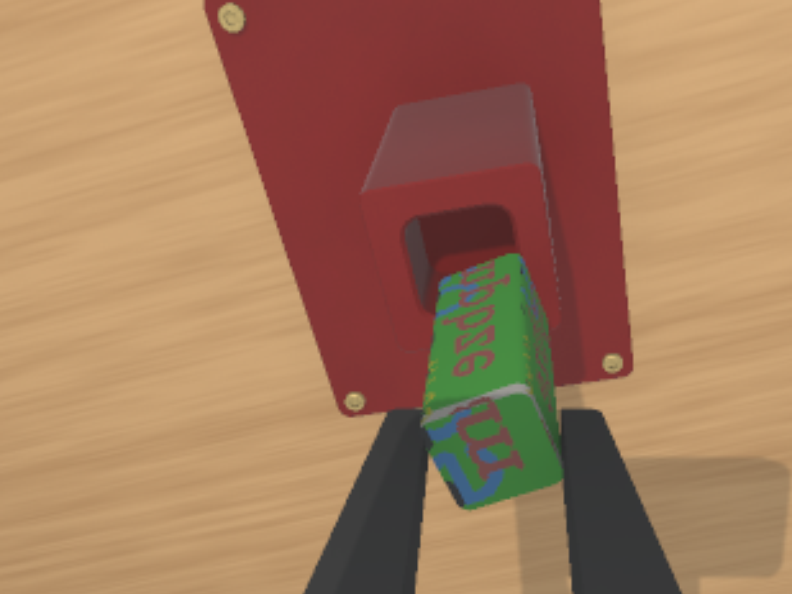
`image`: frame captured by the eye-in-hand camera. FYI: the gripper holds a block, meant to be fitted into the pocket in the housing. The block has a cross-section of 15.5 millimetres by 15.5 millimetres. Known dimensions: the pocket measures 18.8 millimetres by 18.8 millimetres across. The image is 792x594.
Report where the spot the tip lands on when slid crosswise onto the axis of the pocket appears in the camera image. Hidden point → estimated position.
(463, 275)

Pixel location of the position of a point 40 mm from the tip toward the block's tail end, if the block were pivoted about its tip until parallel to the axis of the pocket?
(492, 432)

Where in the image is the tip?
(493, 304)

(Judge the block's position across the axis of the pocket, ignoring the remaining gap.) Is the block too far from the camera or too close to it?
Too far from the camera, by 5.1 mm.

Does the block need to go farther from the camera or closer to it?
Closer to the camera, by 5.1 mm.

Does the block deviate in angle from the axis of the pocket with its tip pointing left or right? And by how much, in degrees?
0°

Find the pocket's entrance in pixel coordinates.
(464, 264)

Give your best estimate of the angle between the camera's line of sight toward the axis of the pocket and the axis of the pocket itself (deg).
23°

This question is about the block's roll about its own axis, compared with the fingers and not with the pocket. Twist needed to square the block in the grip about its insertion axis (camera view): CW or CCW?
CW

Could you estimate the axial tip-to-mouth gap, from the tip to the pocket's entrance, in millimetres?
4.6 mm

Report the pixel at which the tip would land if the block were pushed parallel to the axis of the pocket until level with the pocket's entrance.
(494, 293)

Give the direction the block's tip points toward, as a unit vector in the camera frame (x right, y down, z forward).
[0.00, -0.59, 0.81]

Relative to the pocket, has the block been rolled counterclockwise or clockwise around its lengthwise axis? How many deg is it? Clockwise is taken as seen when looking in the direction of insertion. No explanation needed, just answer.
counterclockwise, 12°

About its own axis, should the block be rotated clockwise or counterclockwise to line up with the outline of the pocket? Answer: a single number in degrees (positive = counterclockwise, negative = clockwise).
-12

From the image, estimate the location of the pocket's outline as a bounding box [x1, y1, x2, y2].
[399, 204, 525, 320]
